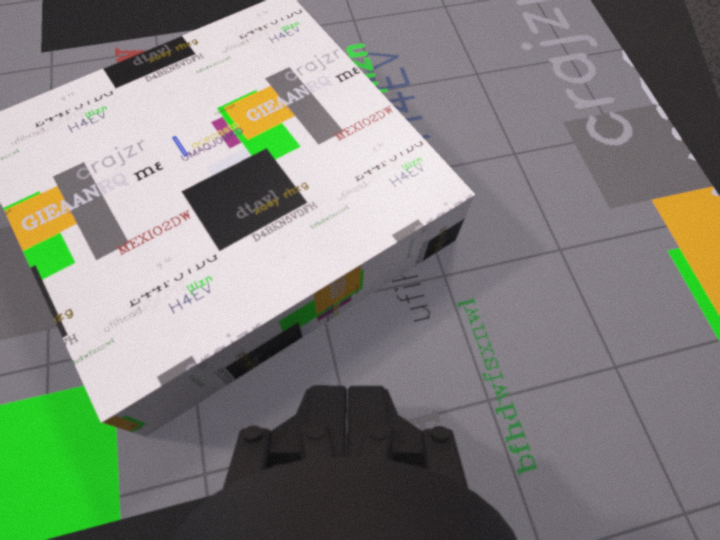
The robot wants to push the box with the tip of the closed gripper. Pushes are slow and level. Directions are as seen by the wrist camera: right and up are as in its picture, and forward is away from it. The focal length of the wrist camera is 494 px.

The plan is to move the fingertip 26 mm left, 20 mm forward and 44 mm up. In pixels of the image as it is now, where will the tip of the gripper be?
(268, 267)

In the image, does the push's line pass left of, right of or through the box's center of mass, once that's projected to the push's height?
Through it

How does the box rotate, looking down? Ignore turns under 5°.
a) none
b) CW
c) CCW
a
